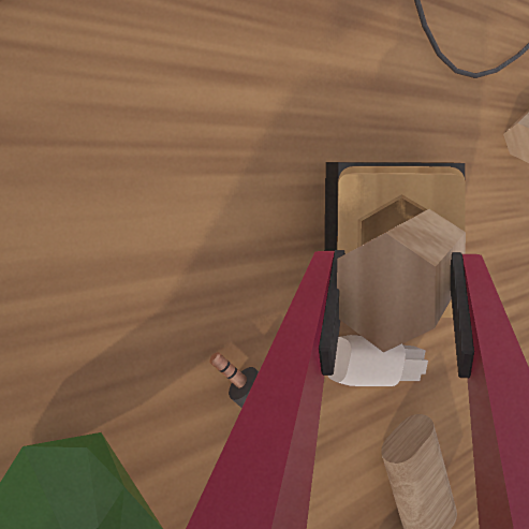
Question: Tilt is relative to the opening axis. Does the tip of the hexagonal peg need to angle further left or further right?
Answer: Further left
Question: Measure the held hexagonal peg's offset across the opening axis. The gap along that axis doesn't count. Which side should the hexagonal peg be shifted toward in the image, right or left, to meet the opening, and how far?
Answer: Left, 8 mm
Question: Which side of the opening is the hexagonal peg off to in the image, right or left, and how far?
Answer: Right, 8 mm
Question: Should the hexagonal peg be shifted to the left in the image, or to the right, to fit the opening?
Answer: It should be shifted to the left.
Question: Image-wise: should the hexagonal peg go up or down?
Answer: Up
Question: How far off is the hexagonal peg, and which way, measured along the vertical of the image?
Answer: 1 mm toward the bottom
